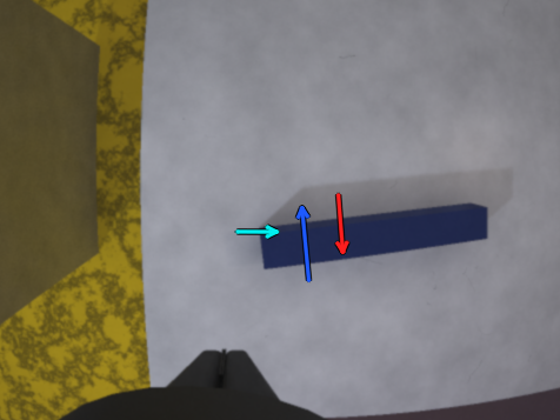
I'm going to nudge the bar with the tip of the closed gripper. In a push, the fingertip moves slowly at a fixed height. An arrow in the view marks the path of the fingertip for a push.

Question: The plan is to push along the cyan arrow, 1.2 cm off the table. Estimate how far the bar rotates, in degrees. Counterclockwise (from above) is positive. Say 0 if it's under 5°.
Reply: 0
